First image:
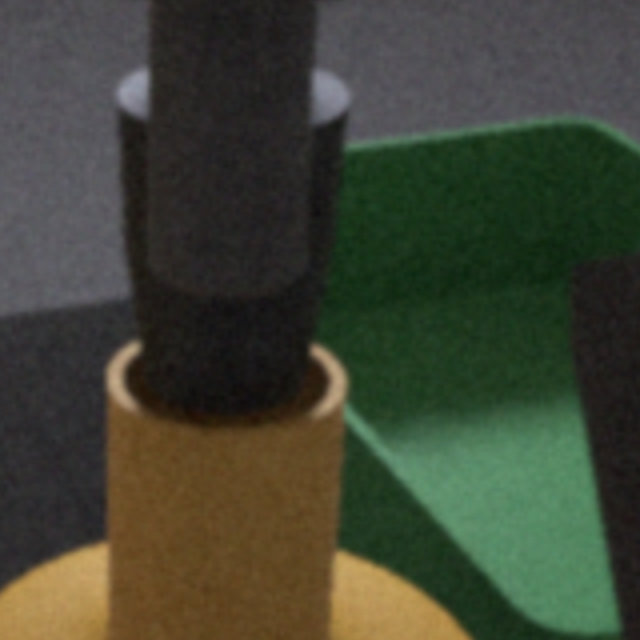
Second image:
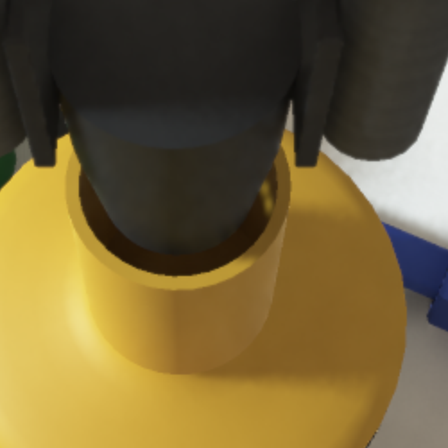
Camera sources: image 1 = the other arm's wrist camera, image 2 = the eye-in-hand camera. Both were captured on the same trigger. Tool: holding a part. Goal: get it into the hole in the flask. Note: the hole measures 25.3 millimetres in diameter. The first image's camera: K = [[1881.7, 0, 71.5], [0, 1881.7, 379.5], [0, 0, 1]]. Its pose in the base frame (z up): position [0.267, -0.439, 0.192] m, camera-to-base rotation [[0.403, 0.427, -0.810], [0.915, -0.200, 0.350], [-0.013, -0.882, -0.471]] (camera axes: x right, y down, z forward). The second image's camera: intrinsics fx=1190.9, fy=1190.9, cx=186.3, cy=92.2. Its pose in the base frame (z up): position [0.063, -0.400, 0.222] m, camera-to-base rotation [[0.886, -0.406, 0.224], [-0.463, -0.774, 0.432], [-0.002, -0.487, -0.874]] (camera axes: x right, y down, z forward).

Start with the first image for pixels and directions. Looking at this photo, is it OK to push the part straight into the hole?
Yes. It's lined up and straight, so push it straight in.
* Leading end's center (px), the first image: (224, 376)
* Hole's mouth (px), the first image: (226, 377)
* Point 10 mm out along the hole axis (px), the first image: (228, 302)
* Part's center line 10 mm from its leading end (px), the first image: (226, 301)
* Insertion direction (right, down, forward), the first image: [0.01, 0.88, 0.47]
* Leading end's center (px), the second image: (178, 183)
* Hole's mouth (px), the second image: (178, 182)
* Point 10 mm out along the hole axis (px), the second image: (177, 146)
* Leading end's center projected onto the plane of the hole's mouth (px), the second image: (178, 183)
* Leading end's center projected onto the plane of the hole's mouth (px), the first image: (224, 377)
